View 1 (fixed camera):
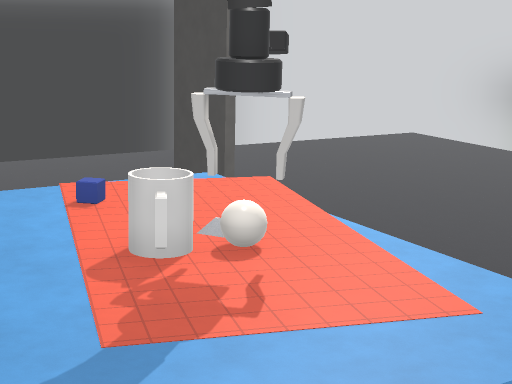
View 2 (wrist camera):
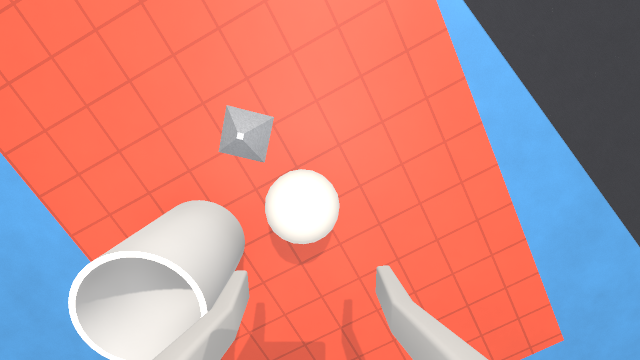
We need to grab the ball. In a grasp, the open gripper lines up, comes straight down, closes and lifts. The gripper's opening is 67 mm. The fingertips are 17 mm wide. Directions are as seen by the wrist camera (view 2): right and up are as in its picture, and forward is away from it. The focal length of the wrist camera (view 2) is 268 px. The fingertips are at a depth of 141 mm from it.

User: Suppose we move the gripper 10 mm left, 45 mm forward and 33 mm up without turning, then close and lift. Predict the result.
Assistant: It's held firmly, and lifts cleanly.

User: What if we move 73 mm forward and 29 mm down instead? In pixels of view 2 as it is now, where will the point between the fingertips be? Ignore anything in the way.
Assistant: (315, 283)

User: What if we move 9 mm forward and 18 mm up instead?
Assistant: (313, 244)

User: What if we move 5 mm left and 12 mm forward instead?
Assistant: (303, 274)

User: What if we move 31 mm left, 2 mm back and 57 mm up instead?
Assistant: (252, 173)
